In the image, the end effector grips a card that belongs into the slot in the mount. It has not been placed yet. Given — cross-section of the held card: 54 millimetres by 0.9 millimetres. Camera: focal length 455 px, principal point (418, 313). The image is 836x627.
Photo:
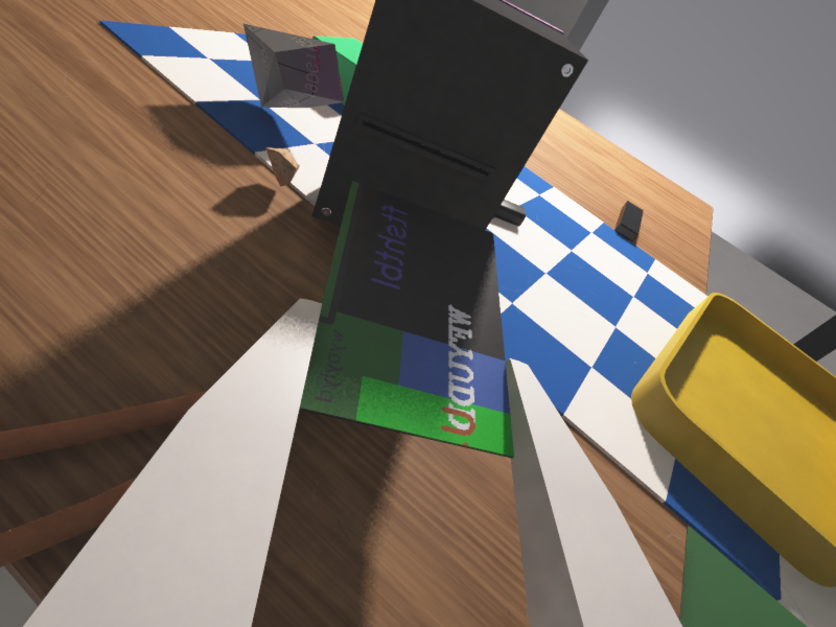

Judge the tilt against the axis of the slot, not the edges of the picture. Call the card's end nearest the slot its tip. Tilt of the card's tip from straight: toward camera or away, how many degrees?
Toward, 6°
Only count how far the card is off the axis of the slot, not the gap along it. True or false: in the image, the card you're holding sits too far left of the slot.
True
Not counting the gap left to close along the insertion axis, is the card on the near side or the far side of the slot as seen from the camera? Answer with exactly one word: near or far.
far
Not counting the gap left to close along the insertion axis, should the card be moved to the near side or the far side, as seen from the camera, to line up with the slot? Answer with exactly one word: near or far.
near
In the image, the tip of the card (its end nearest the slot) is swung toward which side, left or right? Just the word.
right
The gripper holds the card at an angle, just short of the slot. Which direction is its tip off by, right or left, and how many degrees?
Right, 3 degrees
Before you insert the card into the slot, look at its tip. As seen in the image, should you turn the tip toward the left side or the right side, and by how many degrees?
The left side, 3 degrees
